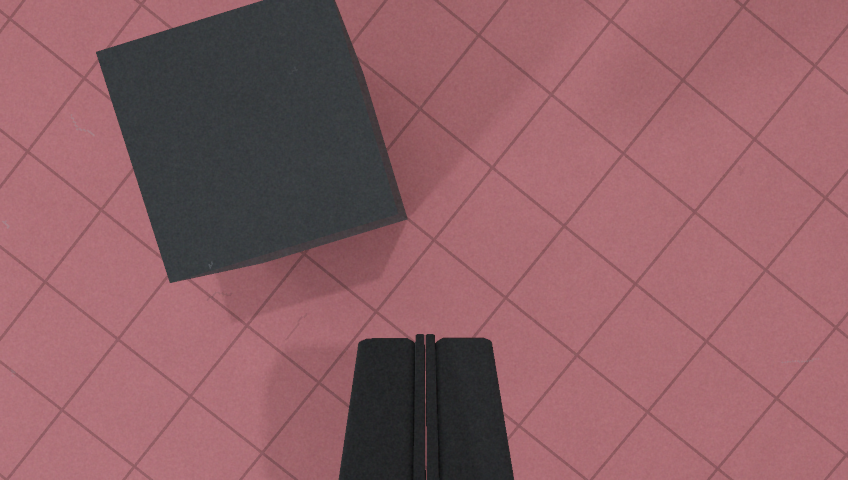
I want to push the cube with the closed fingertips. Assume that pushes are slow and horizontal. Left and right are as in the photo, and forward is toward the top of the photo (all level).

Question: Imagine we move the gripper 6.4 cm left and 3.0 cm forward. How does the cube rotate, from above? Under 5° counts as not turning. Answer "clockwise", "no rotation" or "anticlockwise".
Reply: clockwise

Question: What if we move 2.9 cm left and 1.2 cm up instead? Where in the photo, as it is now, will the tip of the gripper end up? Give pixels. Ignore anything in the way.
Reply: (299, 372)

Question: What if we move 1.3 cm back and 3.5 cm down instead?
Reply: (424, 363)
